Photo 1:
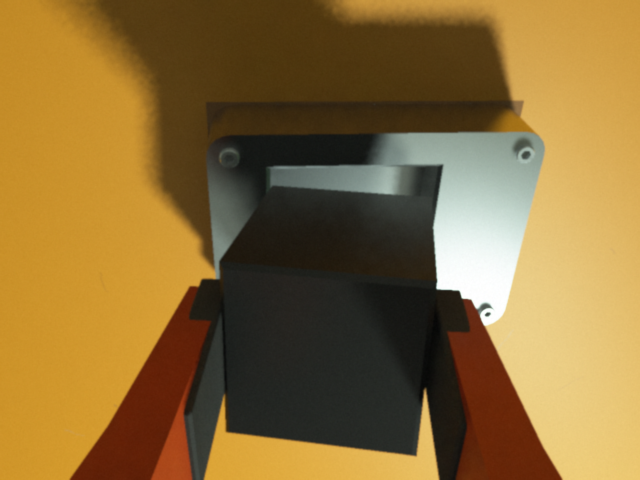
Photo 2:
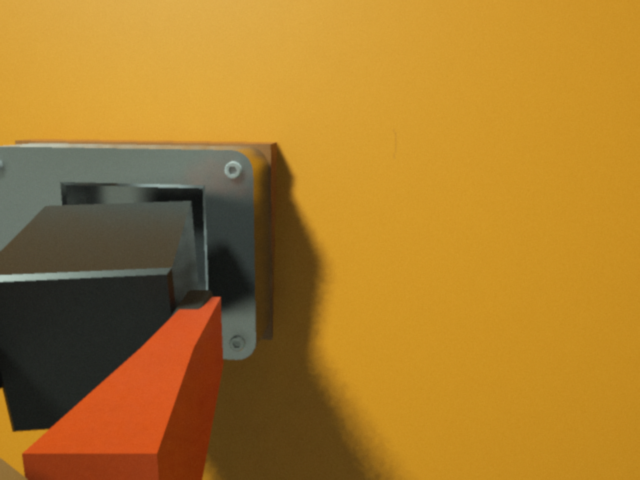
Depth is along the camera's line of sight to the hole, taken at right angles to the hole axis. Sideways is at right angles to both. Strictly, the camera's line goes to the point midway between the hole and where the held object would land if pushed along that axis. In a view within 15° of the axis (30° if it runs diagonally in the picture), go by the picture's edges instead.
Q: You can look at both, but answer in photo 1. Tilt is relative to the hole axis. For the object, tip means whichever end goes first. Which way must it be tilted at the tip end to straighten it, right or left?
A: left
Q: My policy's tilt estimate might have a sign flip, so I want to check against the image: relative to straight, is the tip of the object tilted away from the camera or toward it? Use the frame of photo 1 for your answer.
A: The tip is tilted away from the camera.
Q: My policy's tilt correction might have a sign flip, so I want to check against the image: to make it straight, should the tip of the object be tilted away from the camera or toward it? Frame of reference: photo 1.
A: The tip should be tilted toward the camera.
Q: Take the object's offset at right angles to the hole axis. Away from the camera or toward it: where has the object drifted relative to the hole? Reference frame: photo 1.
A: Toward it
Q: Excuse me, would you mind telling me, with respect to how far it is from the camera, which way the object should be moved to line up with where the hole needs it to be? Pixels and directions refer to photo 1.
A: Farther from the camera
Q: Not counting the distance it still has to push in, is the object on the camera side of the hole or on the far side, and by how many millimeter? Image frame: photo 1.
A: On the camera side, 1 mm.
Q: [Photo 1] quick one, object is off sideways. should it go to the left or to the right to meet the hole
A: to the right
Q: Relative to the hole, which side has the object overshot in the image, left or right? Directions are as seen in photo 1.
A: Left
